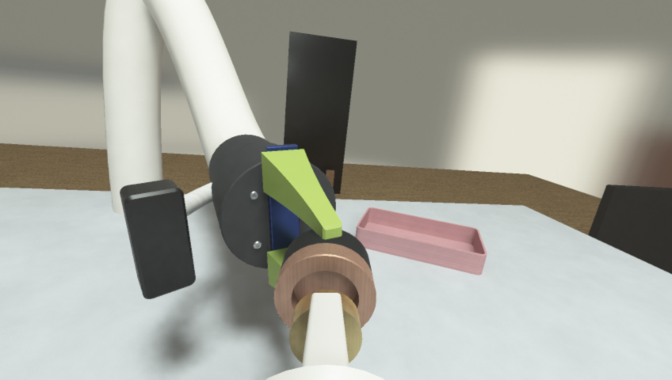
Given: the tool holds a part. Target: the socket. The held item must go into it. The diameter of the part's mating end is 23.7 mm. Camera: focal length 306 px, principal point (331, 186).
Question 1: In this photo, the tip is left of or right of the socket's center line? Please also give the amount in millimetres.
Right, 0.5 mm
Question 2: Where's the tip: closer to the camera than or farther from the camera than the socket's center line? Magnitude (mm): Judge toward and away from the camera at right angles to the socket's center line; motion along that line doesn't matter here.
Closer, 1.9 mm
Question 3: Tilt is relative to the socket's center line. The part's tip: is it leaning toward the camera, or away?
away
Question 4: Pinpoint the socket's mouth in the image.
(325, 300)
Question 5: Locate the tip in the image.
(325, 317)
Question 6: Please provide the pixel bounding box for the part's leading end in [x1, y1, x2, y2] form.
[294, 289, 357, 345]
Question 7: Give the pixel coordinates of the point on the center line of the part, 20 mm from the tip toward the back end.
(325, 360)
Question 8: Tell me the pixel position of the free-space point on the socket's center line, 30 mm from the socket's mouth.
(322, 365)
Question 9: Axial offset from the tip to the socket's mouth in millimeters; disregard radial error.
12.0 mm
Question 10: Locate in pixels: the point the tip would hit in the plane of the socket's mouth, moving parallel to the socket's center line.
(326, 296)
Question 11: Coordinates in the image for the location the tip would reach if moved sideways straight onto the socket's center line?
(324, 322)
